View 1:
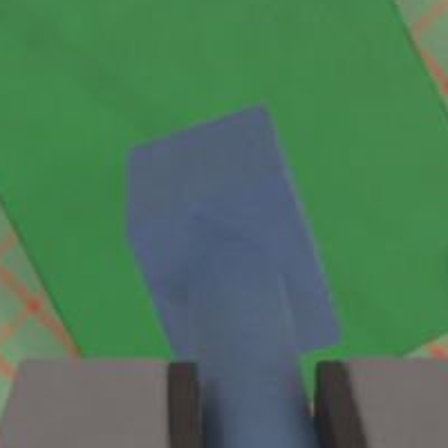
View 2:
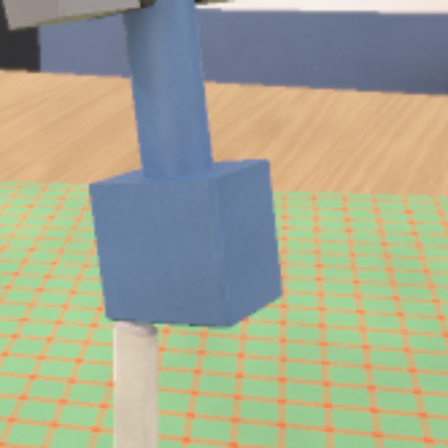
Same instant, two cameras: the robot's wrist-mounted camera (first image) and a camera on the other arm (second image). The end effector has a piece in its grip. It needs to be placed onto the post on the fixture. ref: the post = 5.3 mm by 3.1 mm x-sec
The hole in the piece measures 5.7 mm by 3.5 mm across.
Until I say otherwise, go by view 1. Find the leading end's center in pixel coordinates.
x=222, y=200

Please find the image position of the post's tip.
x=253, y=259

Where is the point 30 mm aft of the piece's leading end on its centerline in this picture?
x=251, y=397

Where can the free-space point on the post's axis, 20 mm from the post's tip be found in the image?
x=286, y=326

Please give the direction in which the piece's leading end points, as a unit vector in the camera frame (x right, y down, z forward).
[-0.01, -0.30, 0.95]

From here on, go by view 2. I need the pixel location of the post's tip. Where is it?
x=135, y=322

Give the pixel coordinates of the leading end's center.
x=194, y=308

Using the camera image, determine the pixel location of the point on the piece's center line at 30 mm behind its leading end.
x=161, y=31

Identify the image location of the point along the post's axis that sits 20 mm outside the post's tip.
x=134, y=155

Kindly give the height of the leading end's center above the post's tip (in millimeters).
3.3 mm

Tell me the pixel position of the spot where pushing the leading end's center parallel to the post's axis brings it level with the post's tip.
x=193, y=335

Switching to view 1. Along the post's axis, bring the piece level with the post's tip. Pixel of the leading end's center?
x=218, y=192

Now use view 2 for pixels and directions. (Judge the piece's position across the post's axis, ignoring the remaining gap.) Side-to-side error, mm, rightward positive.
6.4 mm

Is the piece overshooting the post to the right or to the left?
right

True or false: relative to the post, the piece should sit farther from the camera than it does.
True

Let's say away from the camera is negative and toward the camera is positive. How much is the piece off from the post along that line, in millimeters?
+2.8 mm

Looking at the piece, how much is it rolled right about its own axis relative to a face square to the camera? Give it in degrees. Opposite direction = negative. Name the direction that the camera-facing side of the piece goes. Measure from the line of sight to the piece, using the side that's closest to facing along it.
-31

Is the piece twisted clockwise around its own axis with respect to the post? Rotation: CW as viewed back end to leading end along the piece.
yes

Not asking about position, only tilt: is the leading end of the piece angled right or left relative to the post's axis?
right

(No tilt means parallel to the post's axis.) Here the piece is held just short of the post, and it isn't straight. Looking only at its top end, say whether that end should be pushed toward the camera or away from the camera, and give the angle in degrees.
Toward the camera, 12°

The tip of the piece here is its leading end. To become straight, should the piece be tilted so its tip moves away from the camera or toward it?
It should be tilted so its tip moves away from the camera.

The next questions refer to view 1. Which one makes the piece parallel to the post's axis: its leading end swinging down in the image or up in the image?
down

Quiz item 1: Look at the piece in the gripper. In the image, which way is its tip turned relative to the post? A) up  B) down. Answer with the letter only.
A
